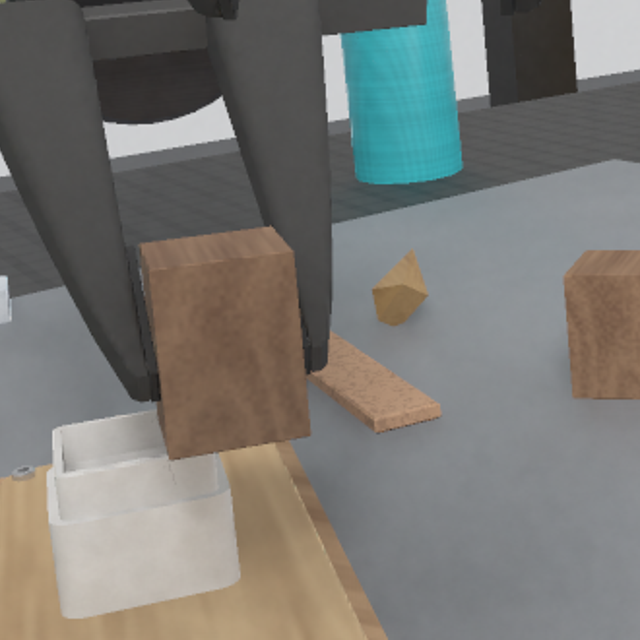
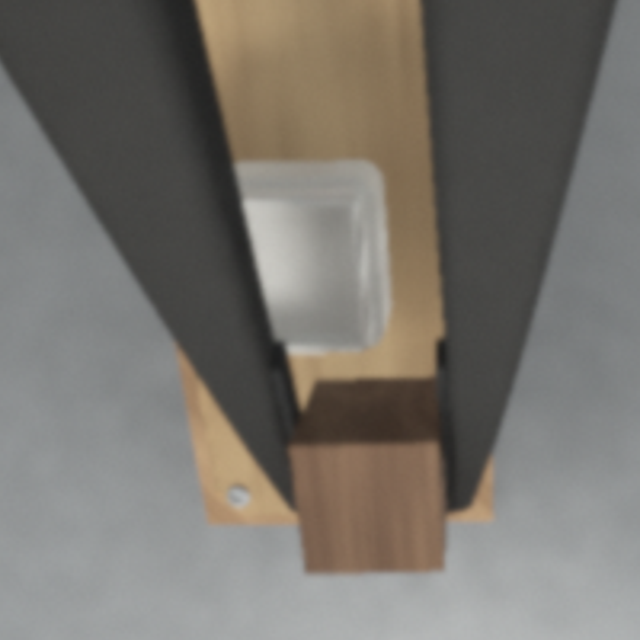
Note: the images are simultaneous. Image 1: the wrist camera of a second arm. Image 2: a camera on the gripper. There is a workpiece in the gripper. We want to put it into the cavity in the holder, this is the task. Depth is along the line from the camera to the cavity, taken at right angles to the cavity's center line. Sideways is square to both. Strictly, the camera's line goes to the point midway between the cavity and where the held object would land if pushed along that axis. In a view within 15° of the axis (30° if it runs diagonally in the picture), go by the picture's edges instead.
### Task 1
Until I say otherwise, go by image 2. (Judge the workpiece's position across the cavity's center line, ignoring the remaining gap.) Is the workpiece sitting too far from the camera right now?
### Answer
Yes

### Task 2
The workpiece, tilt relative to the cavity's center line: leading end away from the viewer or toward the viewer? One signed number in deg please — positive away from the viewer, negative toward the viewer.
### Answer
2

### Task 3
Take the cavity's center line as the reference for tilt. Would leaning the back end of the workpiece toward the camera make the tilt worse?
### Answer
Yes

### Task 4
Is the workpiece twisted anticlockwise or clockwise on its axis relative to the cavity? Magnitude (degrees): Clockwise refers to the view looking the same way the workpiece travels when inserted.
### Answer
0°

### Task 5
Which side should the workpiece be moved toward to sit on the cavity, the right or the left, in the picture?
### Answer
left

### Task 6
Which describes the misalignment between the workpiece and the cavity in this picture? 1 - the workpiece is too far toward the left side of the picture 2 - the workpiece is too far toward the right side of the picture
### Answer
2
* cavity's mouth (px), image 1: (130, 437)
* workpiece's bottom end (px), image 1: (232, 428)
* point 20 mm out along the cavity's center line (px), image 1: (117, 335)
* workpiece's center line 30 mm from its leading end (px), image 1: (215, 260)
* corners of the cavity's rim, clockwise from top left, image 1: (60, 428), (191, 404), (205, 446), (63, 473)
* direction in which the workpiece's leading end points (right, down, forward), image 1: [0.07, 0.99, 0.13]
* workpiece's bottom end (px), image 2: (384, 437)
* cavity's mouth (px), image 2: (287, 278)
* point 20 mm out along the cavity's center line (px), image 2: (267, 310)
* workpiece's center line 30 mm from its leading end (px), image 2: (370, 504)
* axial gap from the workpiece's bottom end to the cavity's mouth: 8.0 mm
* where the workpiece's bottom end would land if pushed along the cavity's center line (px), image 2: (387, 421)
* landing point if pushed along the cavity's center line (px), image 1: (237, 471)
